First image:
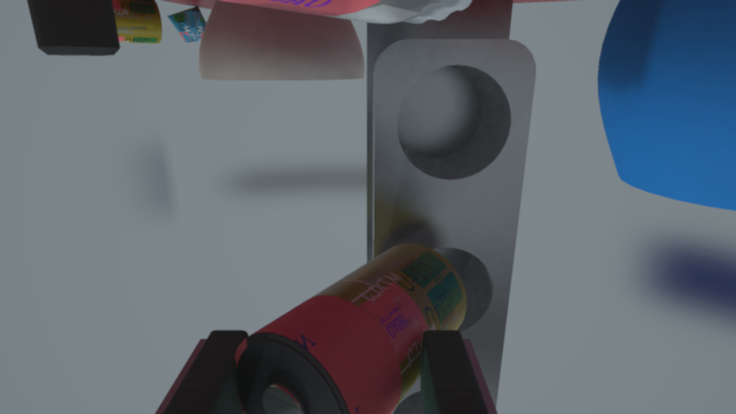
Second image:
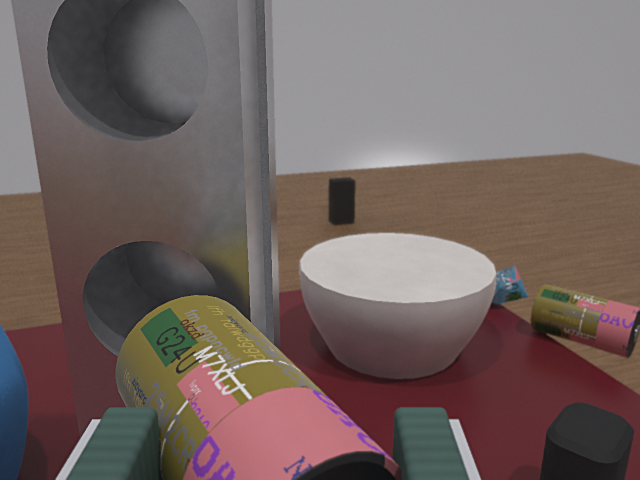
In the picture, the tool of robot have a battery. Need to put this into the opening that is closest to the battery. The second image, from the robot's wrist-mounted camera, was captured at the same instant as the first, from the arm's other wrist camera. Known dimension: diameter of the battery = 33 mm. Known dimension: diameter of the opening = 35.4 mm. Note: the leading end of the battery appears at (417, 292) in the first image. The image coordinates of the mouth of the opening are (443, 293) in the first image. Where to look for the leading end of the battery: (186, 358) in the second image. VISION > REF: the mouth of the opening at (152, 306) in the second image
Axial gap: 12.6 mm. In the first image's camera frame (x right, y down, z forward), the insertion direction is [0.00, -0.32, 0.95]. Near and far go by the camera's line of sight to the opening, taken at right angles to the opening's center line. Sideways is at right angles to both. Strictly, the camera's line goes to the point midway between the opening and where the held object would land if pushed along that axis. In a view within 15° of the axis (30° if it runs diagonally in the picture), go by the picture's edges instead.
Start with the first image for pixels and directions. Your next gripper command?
Tilt the battery's back end 30° to the right and 13° away from the viewer, pivoting on its tip. Move the battery 8 mm to the right and 10 mm away from the viewer. Then guide it straight in.
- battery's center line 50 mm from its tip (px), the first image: (320, 378)
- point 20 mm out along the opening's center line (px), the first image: (454, 325)
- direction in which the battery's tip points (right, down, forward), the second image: [-0.53, -0.31, 0.79]
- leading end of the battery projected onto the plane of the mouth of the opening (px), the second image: (197, 333)
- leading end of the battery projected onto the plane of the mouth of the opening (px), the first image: (413, 273)

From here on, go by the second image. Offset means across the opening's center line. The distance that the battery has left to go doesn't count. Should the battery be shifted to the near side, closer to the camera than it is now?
Yes
